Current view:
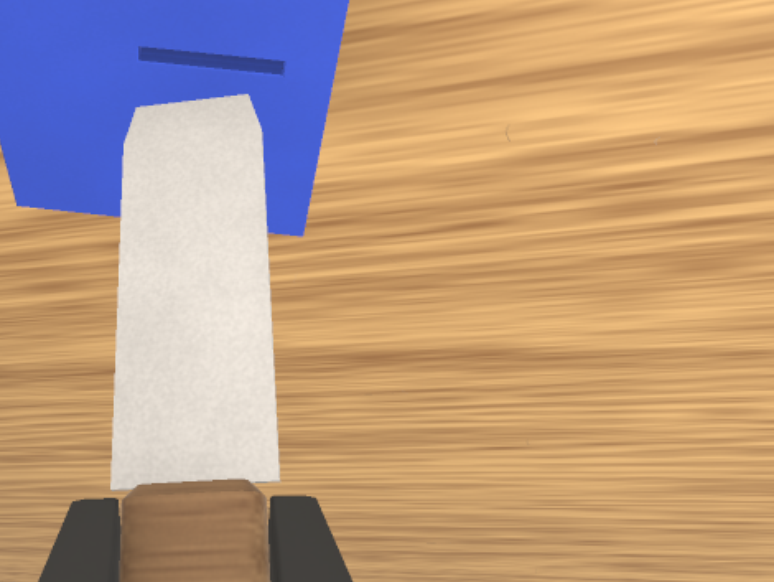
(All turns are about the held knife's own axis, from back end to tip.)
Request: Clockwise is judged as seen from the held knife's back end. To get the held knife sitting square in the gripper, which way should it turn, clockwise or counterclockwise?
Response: Clockwise
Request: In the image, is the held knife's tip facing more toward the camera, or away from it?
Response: Away
